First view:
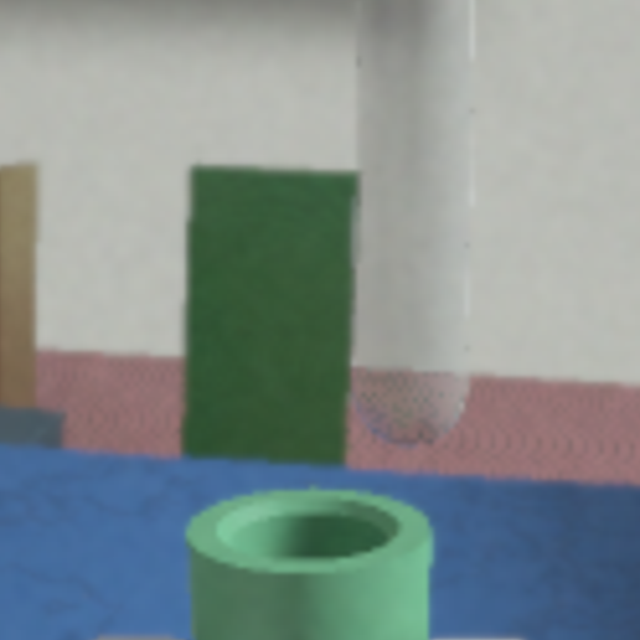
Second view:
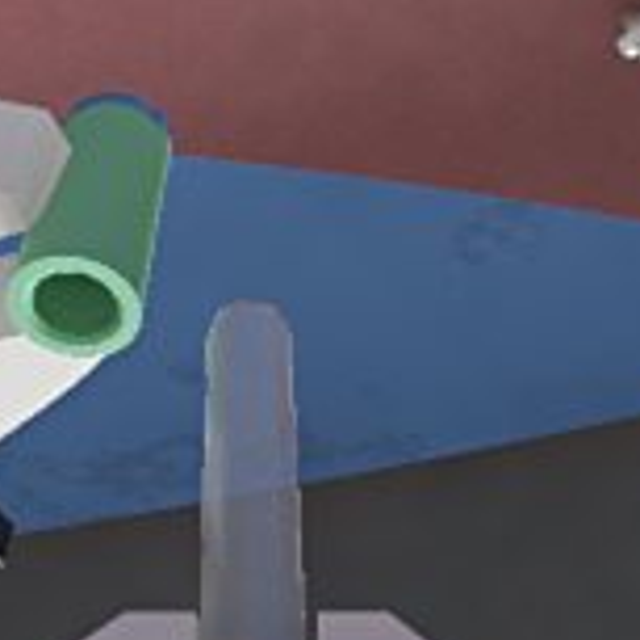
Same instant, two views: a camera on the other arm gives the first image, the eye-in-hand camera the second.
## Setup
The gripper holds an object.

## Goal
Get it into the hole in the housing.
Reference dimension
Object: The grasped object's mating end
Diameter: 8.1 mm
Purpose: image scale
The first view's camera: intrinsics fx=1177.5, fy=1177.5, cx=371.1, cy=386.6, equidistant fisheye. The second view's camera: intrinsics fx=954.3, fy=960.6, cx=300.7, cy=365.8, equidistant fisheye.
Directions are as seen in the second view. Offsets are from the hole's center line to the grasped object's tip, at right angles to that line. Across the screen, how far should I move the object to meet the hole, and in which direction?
17.9 mm to the left
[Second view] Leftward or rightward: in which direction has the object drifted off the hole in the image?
Rightward
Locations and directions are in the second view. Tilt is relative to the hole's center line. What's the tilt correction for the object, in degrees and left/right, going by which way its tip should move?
2.4° right
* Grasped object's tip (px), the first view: [408, 443]
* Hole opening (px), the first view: [308, 527]
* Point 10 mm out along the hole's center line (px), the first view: [305, 359]
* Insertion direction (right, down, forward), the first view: [0.00, 0.97, 0.23]
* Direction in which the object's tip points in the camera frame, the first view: [-0.01, 0.98, 0.19]
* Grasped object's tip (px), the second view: [248, 314]
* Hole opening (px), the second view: [72, 309]
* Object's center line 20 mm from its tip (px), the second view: [250, 474]
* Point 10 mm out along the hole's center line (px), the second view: [55, 382]
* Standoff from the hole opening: 0.2 mm
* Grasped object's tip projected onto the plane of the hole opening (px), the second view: [249, 312]
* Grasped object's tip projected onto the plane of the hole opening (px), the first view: [408, 446]
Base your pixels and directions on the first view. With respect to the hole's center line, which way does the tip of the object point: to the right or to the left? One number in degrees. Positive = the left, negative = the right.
0.8
